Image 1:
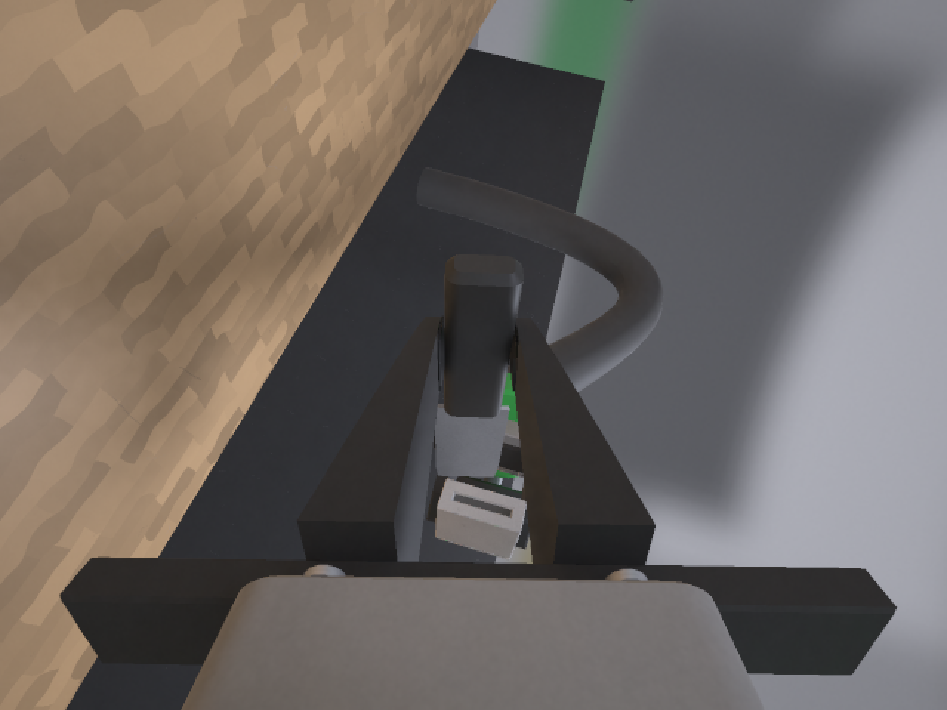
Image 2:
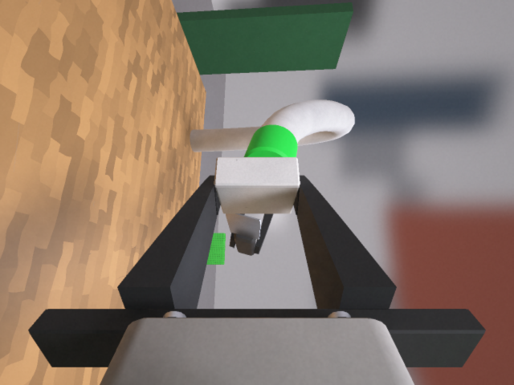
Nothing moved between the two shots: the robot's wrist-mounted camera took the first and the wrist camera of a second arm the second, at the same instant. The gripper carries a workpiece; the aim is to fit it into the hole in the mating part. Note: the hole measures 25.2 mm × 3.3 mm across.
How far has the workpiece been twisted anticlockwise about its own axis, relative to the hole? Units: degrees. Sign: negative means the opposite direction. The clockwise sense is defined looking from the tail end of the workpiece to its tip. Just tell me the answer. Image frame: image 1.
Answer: +15
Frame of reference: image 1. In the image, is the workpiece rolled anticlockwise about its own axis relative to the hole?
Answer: Yes
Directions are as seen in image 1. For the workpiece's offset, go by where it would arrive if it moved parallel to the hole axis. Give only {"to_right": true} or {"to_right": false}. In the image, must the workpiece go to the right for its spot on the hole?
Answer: {"to_right": true}
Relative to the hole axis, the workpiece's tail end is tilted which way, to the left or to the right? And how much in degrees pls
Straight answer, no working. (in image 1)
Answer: 1° left
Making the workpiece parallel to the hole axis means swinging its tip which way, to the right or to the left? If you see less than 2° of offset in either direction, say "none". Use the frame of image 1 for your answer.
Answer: none
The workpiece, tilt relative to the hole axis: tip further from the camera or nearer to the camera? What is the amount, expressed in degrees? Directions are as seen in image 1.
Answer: 3° further
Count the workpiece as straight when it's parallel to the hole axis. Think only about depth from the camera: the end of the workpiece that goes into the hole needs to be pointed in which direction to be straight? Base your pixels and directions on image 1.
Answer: Toward the camera
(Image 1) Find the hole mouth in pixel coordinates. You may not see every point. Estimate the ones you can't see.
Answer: [482, 504]
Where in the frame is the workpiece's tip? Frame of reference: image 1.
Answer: [466, 475]
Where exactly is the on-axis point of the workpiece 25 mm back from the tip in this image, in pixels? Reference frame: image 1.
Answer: [468, 443]
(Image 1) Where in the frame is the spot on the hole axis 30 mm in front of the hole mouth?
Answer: [490, 468]
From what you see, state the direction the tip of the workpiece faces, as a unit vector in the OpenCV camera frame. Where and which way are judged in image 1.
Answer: [-0.05, 0.65, 0.76]
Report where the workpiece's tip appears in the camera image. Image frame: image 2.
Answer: [243, 215]
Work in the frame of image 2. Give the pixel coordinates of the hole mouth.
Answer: [256, 201]
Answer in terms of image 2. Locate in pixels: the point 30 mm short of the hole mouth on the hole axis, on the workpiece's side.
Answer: [256, 221]
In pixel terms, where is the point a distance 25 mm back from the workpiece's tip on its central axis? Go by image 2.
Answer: [244, 226]
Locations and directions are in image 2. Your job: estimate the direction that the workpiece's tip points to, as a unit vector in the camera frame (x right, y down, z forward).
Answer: [0.02, -0.41, -0.91]
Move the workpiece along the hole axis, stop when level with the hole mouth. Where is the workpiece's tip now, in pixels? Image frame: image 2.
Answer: [241, 200]
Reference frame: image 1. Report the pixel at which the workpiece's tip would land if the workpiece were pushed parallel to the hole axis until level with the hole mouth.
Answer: [462, 499]
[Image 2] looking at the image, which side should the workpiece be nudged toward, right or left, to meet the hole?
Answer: right
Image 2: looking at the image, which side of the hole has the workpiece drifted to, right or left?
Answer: left
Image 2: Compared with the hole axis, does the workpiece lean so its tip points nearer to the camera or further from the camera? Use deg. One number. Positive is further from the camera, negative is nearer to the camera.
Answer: -3
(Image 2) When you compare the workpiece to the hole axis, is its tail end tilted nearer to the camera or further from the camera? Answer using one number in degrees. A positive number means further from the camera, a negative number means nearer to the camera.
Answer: +3
